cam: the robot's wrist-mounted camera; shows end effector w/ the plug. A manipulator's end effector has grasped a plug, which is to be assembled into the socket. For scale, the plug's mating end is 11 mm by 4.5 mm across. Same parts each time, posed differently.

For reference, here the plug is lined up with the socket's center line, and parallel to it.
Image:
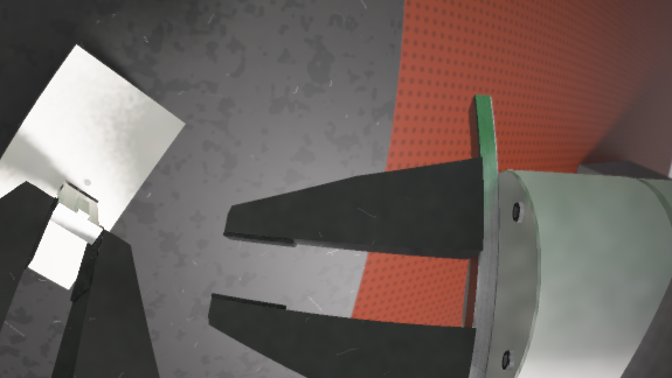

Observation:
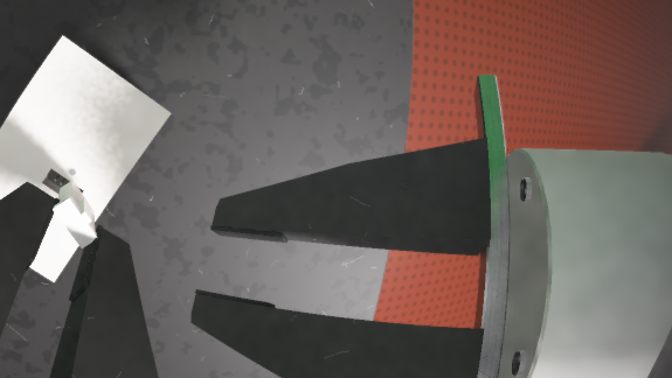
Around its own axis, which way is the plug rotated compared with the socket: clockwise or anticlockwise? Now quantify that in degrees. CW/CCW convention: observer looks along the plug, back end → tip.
23 degrees clockwise
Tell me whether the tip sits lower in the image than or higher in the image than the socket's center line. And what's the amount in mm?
3 mm lower
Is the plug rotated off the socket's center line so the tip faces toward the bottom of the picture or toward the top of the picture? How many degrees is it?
4 degrees up
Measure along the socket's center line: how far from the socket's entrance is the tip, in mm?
2 mm

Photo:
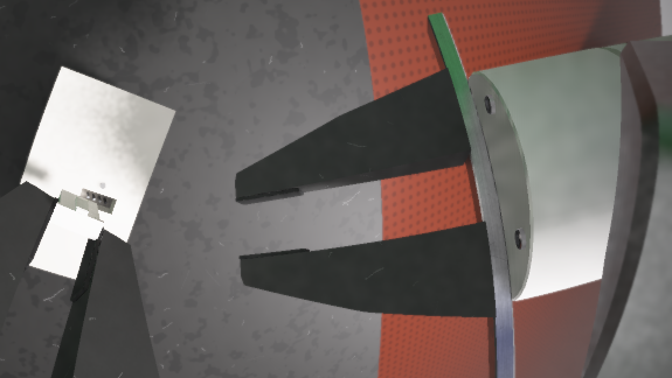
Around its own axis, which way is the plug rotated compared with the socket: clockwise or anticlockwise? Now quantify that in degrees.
4 degrees clockwise
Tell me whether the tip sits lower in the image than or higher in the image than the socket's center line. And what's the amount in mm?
3 mm higher
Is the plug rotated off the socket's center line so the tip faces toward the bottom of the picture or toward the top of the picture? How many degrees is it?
0 degrees
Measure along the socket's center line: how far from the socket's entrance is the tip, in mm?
Can't tell exactly when looking along the axis: about 0 to 13 mm. A look from the side would settle it.

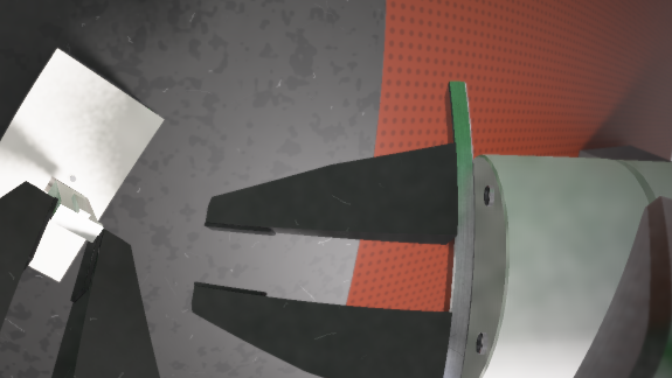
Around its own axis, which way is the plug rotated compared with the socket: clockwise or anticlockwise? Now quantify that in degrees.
2 degrees clockwise
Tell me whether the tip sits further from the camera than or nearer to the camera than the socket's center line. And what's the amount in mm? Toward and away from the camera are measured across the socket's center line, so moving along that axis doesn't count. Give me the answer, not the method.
2 mm nearer
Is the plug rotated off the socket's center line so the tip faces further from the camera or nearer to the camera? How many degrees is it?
2 degrees nearer
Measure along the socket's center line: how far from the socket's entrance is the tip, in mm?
8 mm

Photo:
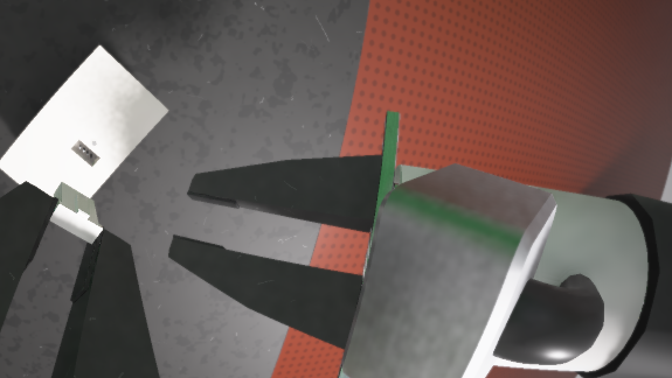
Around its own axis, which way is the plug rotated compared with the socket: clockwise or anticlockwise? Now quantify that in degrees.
7 degrees anticlockwise
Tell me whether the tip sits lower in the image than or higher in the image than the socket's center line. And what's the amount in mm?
2 mm lower
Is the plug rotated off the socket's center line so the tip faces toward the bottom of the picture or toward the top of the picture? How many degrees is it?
3 degrees up
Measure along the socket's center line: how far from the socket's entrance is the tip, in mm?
Can't tell exactly when looking along the axis: about 35 to 52 mm. A look from the side would settle it.

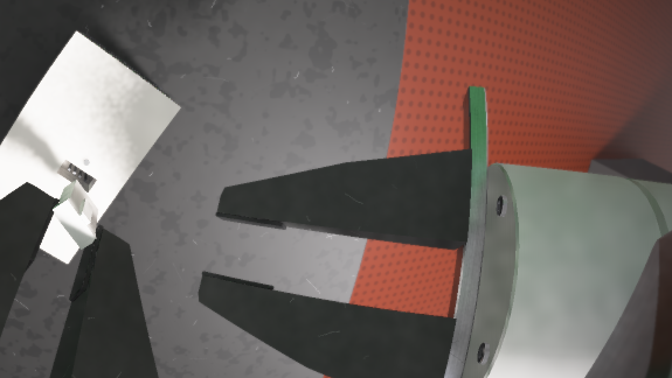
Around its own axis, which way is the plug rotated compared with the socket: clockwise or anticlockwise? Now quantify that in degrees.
22 degrees clockwise
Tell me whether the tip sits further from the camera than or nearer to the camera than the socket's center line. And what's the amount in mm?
3 mm further
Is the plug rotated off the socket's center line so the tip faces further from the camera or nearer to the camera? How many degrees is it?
1 degree further
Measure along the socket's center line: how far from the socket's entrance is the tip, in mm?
10 mm

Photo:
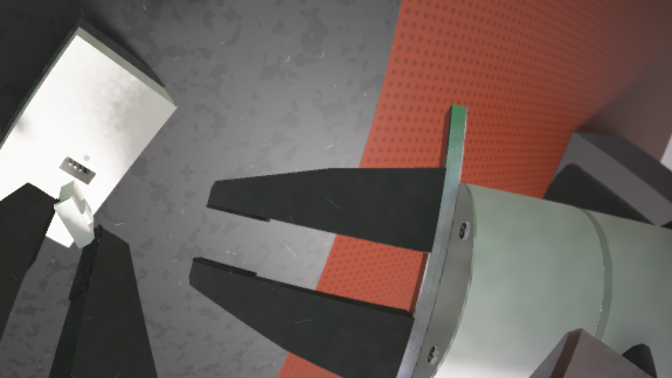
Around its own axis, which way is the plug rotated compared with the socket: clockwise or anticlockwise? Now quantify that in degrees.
28 degrees clockwise
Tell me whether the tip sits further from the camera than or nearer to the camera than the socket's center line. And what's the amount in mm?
0 mm
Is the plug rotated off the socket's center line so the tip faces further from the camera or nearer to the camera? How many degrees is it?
12 degrees further
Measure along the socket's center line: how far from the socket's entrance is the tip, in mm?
18 mm

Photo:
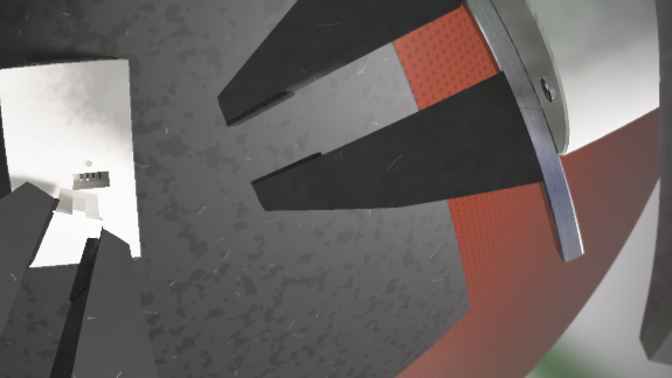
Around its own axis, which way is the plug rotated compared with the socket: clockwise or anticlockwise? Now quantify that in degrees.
17 degrees clockwise
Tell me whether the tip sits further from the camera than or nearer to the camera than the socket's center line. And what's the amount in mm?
3 mm further
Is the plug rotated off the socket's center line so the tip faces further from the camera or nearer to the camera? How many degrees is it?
0 degrees
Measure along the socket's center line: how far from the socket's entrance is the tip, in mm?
9 mm
